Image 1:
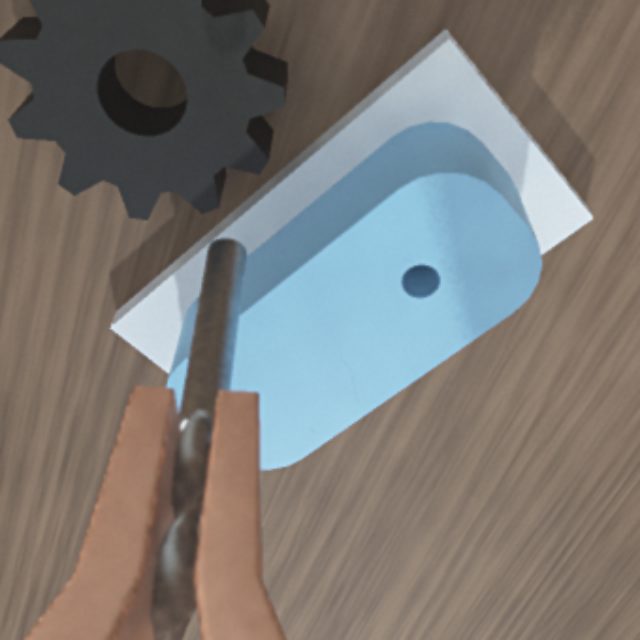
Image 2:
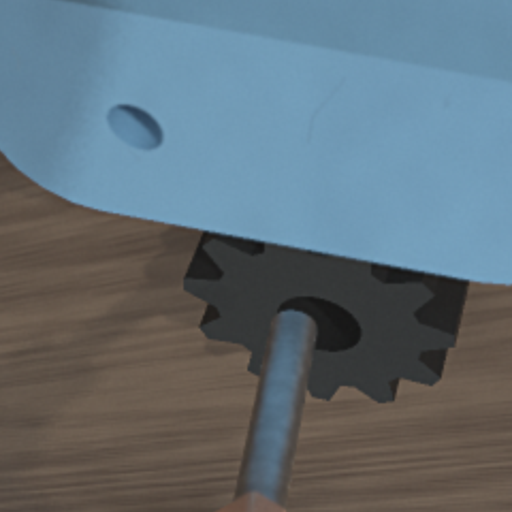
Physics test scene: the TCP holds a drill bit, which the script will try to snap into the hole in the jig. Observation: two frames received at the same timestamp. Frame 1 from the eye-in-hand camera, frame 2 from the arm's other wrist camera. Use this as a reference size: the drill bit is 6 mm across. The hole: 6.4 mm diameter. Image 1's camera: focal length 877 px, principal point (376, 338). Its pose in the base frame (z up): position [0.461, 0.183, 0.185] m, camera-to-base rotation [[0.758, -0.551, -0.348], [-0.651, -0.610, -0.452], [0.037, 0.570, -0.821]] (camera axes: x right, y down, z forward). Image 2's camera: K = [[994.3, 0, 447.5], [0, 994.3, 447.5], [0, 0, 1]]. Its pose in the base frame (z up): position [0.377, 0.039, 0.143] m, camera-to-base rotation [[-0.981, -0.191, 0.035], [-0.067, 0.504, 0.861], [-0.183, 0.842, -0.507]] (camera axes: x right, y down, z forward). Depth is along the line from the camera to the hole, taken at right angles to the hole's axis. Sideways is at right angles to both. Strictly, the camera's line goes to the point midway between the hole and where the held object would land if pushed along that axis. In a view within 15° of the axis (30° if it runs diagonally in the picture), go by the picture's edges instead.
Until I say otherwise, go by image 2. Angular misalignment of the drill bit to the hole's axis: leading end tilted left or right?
left

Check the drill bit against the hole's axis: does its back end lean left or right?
right

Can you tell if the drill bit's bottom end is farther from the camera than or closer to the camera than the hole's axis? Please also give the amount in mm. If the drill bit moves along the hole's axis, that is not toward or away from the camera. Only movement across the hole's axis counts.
farther, 17.8 mm

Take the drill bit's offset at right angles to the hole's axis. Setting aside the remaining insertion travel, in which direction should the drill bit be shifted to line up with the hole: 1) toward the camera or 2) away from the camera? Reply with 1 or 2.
1

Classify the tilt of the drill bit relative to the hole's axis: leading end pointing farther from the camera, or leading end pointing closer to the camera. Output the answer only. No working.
farther

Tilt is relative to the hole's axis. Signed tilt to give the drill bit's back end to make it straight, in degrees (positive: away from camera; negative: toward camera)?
+10°
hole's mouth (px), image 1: (420, 281)
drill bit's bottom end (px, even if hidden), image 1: (227, 250)
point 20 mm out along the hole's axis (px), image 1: (431, 353)
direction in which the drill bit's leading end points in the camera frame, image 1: [-0.02, -0.71, 0.70]
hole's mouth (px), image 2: (135, 127)
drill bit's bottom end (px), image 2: (294, 324)
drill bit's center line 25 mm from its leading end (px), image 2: (265, 476)
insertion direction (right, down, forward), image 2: [0.18, -0.84, 0.51]
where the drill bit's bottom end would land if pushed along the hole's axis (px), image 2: (301, 303)
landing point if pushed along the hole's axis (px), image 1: (230, 239)
